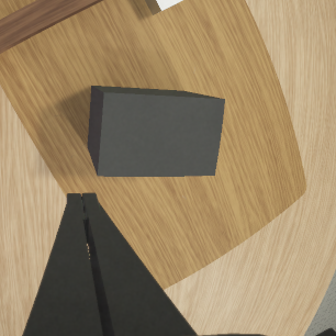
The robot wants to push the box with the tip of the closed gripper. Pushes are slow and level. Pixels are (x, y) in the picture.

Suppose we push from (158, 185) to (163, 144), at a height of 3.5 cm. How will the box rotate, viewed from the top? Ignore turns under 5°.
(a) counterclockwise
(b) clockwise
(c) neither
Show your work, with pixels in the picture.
In the picture, it goes mostly up.
The center of mass is at (149, 126).
The push's line passes right of the center of mass.
Pushing up, right of the center of mass, turns it counterclockwise.
Answer: a
